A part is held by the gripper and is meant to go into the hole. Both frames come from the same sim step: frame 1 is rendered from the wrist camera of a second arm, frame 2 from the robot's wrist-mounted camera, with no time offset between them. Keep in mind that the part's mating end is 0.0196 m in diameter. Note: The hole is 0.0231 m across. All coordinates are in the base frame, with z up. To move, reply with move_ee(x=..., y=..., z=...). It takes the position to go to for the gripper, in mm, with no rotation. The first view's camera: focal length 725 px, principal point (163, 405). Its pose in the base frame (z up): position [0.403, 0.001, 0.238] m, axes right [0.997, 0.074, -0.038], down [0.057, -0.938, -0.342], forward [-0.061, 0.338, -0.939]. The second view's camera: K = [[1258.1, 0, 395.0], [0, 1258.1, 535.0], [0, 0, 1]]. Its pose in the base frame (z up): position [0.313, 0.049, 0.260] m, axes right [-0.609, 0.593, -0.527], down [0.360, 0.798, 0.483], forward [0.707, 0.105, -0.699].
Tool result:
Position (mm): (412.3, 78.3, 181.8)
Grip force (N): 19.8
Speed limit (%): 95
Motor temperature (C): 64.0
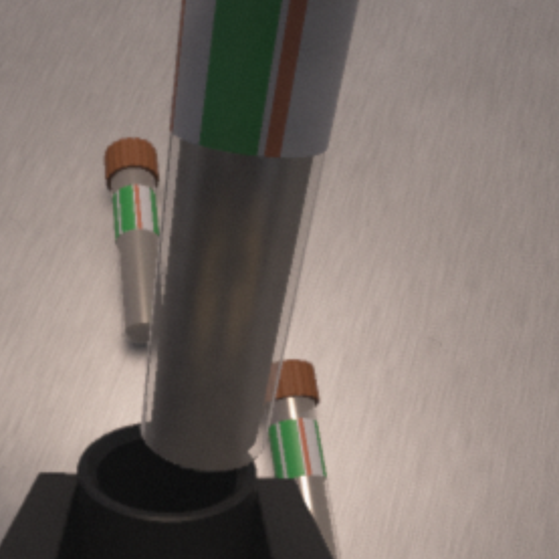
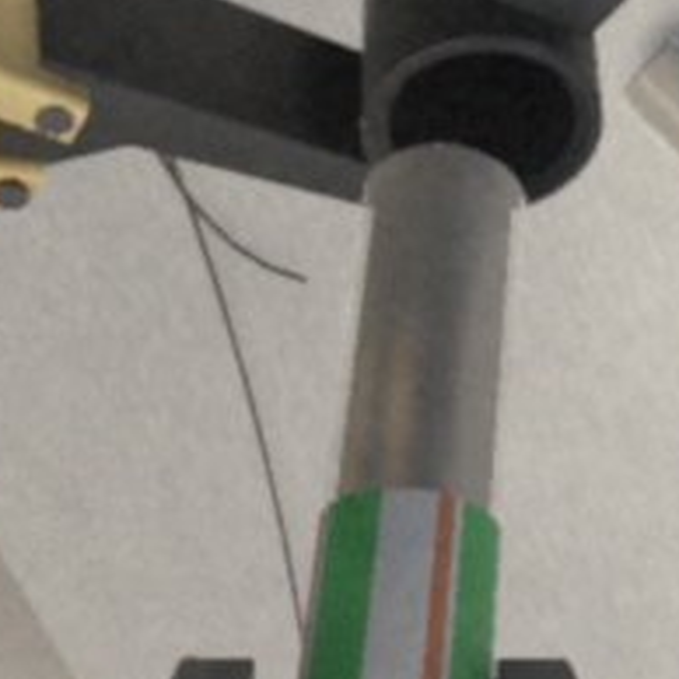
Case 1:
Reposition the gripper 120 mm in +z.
move_ee(x=412.3, y=78.3, z=301.8)
